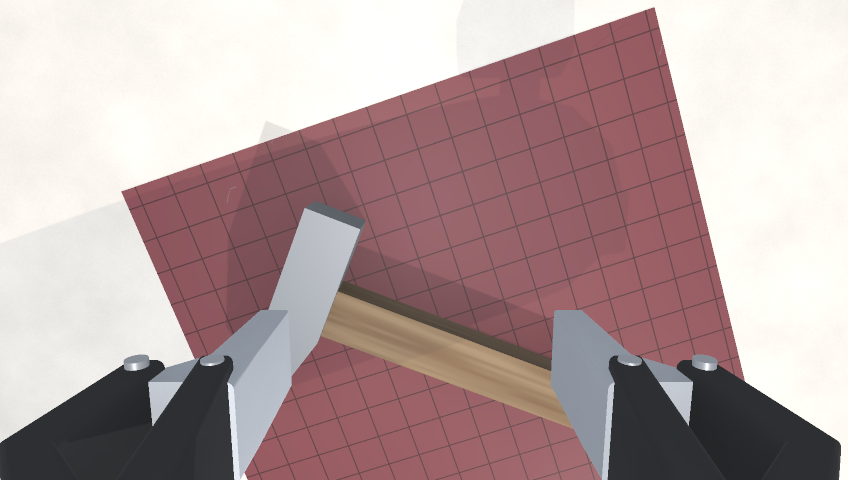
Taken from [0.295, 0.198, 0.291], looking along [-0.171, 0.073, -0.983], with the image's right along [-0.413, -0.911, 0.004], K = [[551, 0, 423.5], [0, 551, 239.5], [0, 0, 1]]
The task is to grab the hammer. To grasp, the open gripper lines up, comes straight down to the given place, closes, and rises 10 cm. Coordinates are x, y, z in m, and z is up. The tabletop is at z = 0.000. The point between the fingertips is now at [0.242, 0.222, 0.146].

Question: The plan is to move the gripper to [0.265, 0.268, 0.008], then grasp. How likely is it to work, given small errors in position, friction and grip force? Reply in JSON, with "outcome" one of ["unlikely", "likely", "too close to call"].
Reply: {"outcome": "likely"}
